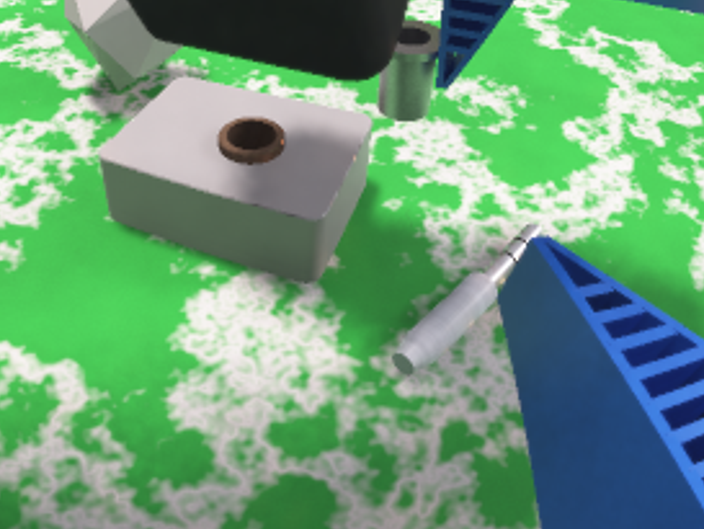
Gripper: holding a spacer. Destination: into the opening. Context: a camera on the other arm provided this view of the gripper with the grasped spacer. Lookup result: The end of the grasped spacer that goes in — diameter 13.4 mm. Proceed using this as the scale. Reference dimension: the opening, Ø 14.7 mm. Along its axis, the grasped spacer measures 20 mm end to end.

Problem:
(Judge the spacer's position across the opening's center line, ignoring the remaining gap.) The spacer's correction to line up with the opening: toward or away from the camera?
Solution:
Away

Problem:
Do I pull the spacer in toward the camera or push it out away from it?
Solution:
Push it out away from the camera, 16 mm.

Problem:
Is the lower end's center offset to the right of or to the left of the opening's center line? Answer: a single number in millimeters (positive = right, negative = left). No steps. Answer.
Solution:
41

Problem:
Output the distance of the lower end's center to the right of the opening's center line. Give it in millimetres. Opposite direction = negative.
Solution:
41

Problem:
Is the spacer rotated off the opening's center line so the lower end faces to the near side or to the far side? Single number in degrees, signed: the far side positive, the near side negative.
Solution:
0.0

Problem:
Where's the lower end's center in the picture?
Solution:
(403, 106)

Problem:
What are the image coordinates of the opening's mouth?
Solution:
(251, 134)

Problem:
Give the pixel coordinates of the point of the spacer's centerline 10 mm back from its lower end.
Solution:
(407, 71)

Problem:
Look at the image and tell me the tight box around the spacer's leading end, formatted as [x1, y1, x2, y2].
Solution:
[377, 92, 429, 121]

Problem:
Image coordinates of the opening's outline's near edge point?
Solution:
(248, 149)

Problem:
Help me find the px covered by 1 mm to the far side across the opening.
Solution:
2.0

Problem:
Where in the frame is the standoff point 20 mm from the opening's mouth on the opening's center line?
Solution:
(250, 75)

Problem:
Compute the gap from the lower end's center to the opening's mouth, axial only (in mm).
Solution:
22 mm

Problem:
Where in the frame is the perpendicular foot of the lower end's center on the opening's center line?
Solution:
(250, 70)

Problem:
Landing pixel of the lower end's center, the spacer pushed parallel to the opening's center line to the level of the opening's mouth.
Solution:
(394, 174)

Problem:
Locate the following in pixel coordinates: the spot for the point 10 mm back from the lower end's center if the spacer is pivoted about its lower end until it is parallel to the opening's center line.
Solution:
(407, 71)
